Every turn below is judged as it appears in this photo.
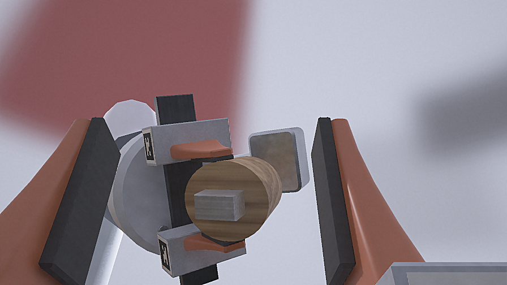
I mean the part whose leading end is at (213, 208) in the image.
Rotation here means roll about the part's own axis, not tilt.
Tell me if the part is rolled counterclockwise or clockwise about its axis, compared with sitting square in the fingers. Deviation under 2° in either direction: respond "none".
clockwise
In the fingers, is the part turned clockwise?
yes
